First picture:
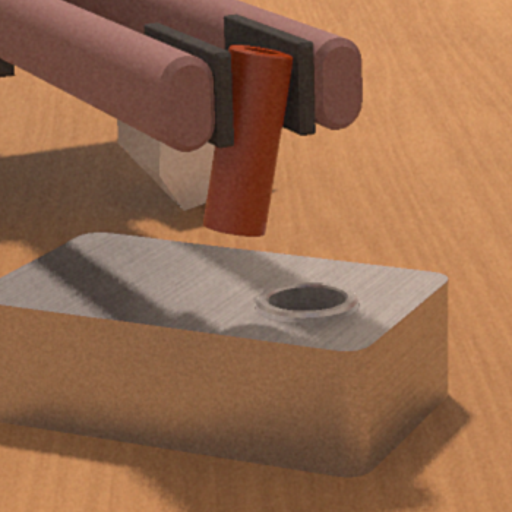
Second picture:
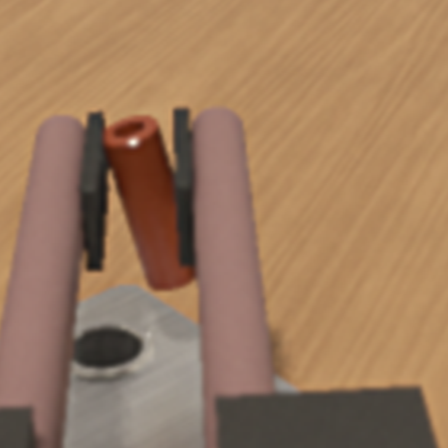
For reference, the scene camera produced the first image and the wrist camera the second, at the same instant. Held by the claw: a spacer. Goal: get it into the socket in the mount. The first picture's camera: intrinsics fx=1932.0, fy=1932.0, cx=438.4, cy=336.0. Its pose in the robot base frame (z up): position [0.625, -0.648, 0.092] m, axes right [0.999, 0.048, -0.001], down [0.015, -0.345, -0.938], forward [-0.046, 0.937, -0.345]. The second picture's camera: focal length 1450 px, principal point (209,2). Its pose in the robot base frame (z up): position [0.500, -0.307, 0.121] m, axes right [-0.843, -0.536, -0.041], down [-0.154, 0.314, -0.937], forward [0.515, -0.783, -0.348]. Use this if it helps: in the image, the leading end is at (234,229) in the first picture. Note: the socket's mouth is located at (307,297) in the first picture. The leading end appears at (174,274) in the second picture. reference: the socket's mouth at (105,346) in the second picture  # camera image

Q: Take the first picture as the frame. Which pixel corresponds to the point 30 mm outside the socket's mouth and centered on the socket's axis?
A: (300,49)
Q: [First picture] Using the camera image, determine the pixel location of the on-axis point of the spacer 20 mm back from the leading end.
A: (260,57)
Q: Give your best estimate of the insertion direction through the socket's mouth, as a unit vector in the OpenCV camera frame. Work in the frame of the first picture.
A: [0.00, 0.94, 0.35]
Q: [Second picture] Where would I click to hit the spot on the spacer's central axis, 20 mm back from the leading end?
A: (130,134)
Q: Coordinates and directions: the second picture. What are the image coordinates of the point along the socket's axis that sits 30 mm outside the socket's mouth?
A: (89,132)
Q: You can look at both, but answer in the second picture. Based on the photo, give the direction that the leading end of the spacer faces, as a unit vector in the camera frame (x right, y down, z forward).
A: [0.25, 0.90, 0.36]
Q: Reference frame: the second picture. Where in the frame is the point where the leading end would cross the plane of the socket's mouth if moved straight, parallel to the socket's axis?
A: (178,342)
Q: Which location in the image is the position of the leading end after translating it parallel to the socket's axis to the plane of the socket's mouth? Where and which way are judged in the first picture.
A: (237,310)
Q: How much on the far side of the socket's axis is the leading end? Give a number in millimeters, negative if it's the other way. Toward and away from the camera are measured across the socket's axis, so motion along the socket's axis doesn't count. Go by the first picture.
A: -4
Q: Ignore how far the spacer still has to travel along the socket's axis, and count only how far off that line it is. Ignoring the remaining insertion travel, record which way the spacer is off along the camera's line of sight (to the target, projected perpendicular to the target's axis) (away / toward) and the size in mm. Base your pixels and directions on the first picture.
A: Toward, 4 mm
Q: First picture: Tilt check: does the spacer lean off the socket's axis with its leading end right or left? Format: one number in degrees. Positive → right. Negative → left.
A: -11
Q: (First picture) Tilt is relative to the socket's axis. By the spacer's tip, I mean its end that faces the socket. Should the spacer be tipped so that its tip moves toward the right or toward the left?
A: Its tip should move toward the right.
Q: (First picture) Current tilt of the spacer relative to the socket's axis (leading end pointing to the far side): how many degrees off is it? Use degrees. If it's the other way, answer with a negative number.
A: -6
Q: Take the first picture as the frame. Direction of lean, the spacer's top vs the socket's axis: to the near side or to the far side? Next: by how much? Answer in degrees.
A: far side, 6 degrees
